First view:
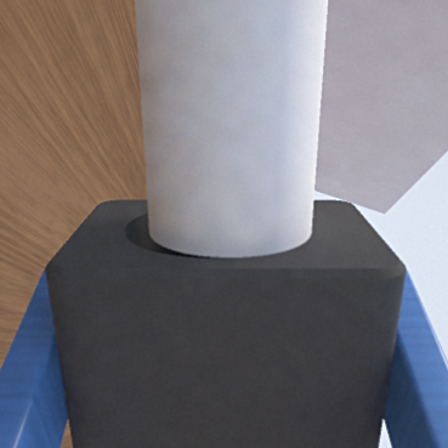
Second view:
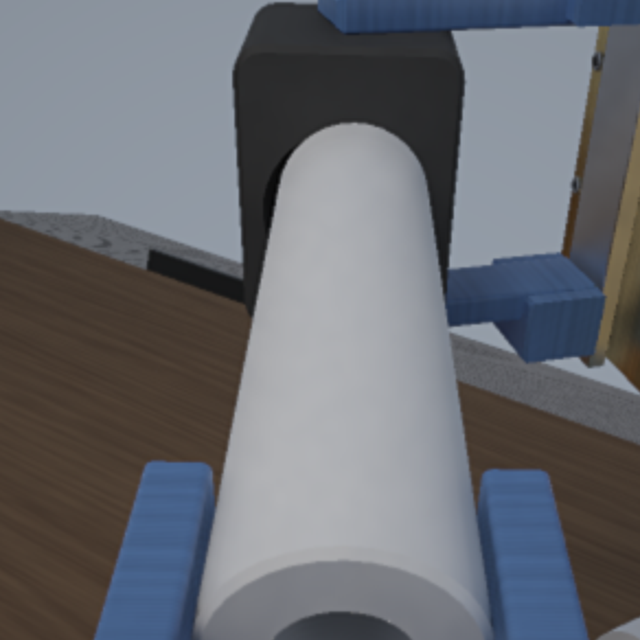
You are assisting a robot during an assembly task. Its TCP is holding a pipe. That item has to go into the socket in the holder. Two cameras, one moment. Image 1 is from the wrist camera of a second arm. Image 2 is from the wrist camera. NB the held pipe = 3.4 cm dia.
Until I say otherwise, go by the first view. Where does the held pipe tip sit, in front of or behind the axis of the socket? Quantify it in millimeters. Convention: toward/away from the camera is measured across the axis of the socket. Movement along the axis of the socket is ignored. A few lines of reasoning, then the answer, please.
The first view: leading end at (230, 228), socket at (213, 226)
The second view: leading end at (353, 199), socket at (344, 214)
Let g be the gap along the axis, d the offset away from the first view's camera, and s the offset to the right in the first view
s ≈ 3.6 mm
In the first view it looks -0.5 mm out along the axis: 0.95 g + 0.3 d - 0.01 s = -0.5
In the second view it looks 1.8 mm across the axis (right is positive): -1.0 d - 0.03 s = 1.8
Solving: g = 0.1 mm, d = -1.9 mm
Answer: in front, 1.9 mm

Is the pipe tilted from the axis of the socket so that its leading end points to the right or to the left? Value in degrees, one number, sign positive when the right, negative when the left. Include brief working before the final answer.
Leading end at (230, 228)
30 mm back along its center line: (230, 75)
If it were straight, that would be at (230, 75)
The difference has a component of 0.0 px to the left
At about 5.33 px/mm, that's 0.0 / 5.33 = 0.0 mm
Its tail end leans asin(0.0 / 30) = 0° that way
Answer: 0
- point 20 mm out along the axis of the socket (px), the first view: (212, 130)
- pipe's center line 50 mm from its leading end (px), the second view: (351, 299)
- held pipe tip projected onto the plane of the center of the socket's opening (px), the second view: (353, 199)
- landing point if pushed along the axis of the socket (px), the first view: (230, 229)

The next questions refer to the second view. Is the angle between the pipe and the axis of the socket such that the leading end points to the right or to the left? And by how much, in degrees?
0 degrees

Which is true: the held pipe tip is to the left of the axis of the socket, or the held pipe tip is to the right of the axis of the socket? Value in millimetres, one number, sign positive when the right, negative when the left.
1.9

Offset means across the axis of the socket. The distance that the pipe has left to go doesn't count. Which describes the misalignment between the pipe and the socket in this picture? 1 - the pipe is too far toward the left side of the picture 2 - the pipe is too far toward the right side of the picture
2

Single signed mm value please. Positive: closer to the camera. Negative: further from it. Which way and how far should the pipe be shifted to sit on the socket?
-3.6

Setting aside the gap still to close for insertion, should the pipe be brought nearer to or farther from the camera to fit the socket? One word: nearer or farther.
farther
